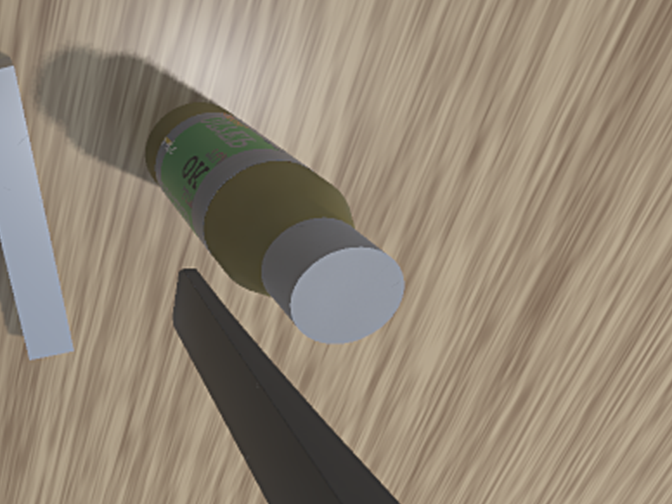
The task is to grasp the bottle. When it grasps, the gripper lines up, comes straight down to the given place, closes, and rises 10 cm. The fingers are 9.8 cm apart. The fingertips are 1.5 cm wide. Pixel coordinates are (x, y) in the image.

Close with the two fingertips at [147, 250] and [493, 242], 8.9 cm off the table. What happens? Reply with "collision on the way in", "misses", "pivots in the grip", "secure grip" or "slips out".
secure grip
